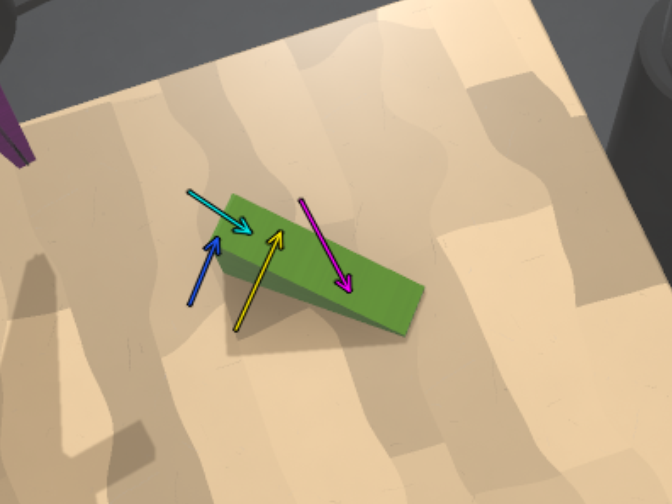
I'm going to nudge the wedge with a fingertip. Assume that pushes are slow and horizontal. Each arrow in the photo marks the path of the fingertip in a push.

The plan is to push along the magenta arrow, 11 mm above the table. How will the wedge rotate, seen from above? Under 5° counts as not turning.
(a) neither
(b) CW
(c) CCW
b

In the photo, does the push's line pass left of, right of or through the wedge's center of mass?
Right of it
